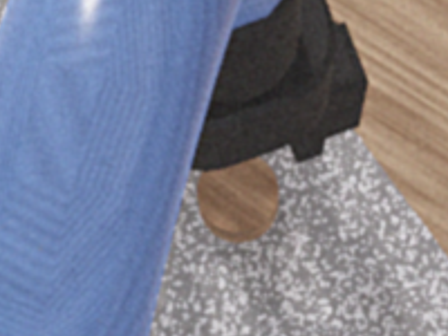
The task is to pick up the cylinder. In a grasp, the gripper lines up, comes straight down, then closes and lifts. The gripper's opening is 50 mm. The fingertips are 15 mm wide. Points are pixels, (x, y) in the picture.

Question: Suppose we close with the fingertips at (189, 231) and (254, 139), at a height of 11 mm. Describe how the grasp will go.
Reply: It's held firmly, and lifts cleanly.
